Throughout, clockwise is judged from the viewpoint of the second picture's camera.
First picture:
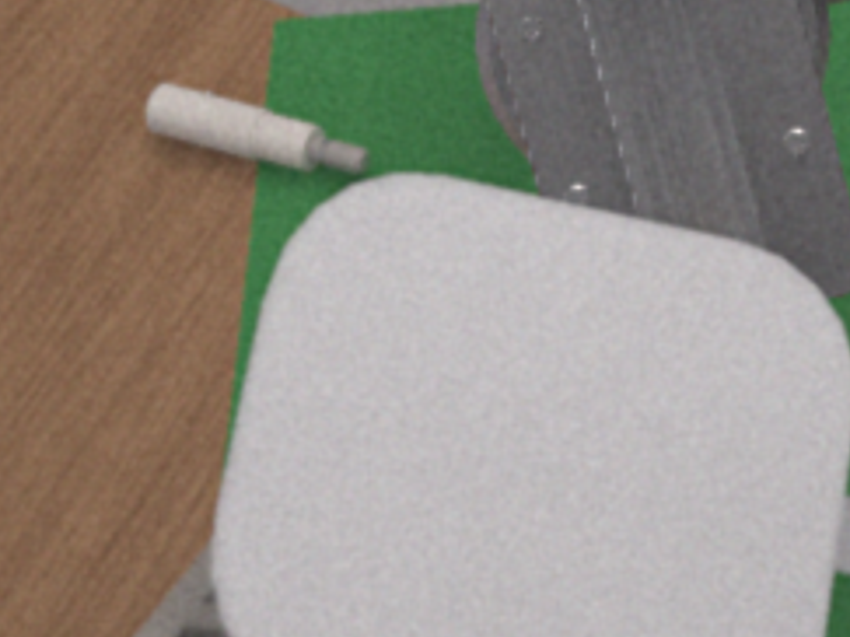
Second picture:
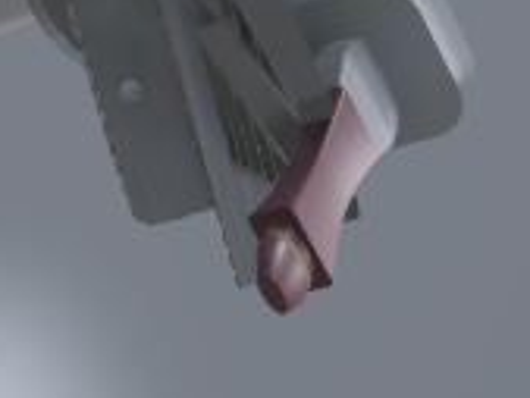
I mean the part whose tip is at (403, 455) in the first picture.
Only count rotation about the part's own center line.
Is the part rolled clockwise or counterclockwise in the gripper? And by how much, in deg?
11° counterclockwise
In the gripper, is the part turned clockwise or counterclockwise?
counterclockwise
